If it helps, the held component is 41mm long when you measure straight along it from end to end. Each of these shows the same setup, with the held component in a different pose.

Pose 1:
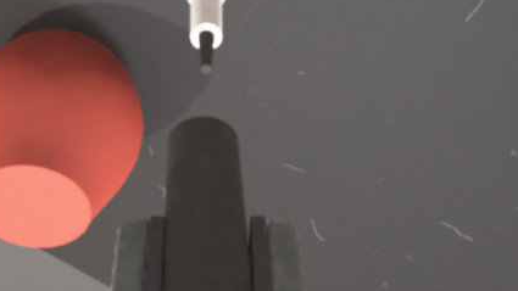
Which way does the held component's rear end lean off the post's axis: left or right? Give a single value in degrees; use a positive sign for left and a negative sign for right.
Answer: -1
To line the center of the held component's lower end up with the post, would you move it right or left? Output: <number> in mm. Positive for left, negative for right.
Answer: -0.5
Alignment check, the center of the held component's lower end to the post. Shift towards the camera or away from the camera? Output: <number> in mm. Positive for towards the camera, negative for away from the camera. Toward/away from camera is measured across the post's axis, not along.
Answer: -5.1
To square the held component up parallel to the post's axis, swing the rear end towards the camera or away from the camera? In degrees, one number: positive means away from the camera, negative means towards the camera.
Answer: 1
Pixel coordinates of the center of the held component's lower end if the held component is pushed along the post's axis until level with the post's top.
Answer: (203, 46)
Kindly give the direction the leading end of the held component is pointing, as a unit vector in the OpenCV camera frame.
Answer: [-0.02, -0.65, 0.76]

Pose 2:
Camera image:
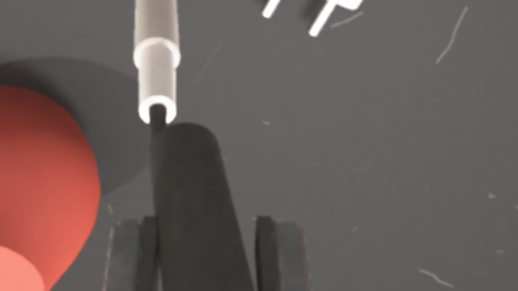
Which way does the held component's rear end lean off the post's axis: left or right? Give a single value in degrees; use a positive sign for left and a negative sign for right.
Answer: -4
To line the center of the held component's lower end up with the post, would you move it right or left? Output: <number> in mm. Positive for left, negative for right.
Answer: 3.9
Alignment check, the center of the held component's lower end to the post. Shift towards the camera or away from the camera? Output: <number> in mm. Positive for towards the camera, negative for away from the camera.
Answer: -1.1
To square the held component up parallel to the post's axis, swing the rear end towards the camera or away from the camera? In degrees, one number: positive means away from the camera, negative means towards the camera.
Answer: 3
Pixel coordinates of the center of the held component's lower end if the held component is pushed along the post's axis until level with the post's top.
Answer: (183, 145)
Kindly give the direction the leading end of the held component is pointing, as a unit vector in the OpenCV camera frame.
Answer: [-0.12, -0.58, 0.80]
